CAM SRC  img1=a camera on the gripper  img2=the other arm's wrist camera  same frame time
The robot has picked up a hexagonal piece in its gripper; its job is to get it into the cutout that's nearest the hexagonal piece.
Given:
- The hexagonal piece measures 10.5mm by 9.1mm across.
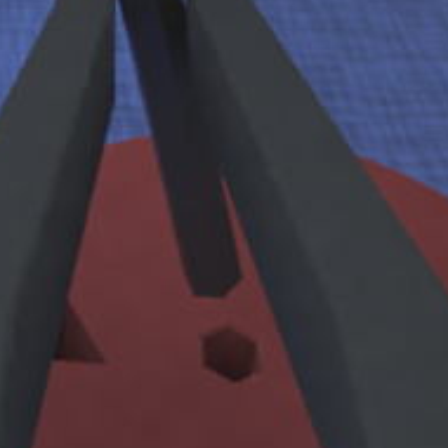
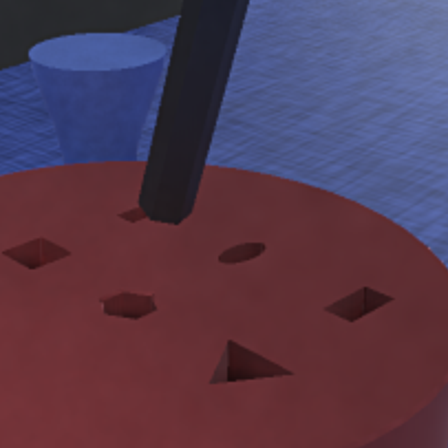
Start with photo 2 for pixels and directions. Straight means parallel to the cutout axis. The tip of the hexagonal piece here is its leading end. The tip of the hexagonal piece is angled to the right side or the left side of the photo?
It is angled to the left side.
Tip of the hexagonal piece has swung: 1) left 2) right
1
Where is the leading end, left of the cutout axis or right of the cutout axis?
right
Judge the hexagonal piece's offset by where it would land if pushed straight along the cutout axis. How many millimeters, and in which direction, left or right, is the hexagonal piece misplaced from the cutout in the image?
6.8 mm, right
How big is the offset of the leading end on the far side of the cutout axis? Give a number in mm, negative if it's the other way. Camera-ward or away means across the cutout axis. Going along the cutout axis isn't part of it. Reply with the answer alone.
-2.5
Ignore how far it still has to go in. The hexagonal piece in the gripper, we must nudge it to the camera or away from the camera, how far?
Away from the camera, 2.5 mm.
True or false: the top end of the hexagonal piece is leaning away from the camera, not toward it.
False
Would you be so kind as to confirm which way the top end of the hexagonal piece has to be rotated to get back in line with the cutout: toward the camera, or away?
Away
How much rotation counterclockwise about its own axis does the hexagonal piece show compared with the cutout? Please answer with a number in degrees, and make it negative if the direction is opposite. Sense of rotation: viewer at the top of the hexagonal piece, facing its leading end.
16
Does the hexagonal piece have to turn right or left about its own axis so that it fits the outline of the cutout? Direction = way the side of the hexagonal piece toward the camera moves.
left
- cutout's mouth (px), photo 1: (231, 352)
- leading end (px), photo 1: (213, 277)
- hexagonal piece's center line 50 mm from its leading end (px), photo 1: (160, 43)
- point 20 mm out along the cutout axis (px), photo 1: (247, 274)
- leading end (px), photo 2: (164, 208)
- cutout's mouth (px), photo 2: (129, 303)
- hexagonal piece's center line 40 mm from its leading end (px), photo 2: (211, 18)
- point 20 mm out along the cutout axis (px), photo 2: (129, 213)
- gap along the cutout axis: 22.1 mm
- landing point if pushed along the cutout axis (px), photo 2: (163, 309)
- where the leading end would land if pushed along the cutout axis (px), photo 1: (198, 365)
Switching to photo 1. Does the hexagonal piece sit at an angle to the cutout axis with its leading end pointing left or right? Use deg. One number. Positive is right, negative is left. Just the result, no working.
17
